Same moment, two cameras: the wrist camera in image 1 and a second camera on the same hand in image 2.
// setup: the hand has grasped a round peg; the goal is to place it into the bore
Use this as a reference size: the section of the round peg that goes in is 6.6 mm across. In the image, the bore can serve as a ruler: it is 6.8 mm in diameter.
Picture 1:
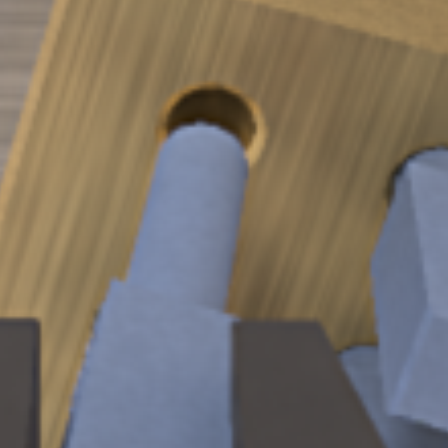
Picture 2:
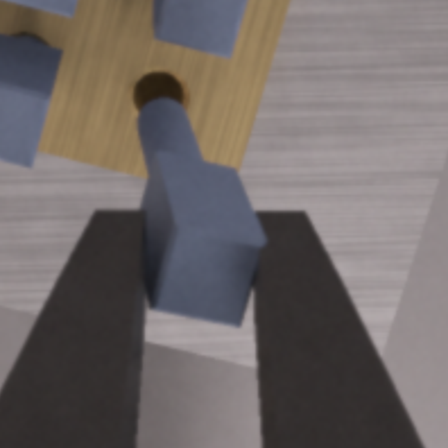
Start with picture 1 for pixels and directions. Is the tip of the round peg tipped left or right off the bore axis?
Right
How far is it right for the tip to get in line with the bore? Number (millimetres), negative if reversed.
+0.5
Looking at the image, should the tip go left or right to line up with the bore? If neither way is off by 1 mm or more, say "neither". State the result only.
neither
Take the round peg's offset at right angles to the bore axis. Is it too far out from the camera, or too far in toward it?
Too far in toward the camera, 1.1 mm.
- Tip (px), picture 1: (202, 165)
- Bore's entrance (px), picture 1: (210, 131)
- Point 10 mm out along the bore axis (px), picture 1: (209, 198)
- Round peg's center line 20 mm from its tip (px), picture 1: (170, 317)
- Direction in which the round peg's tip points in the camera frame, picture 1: [0.14, -0.35, 0.93]
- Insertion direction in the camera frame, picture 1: [0.05, -0.35, 0.94]
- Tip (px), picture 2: (162, 123)
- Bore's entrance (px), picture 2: (158, 97)
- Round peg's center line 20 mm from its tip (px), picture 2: (180, 181)
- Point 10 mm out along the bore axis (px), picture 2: (158, 122)
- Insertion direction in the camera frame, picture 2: [-0.03, -0.18, 0.98]
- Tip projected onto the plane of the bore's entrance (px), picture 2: (162, 105)
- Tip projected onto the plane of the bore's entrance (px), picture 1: (204, 118)
